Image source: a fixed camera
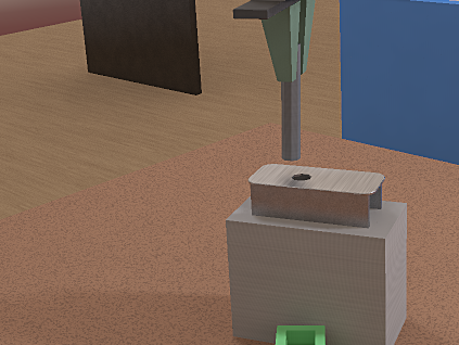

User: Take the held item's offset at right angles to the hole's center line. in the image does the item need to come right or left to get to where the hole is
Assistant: right
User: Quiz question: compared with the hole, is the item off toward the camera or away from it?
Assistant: Away from it
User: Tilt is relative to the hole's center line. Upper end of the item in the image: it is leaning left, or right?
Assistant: right
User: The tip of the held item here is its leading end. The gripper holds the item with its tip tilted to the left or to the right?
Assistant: The tip is tilted to the left.
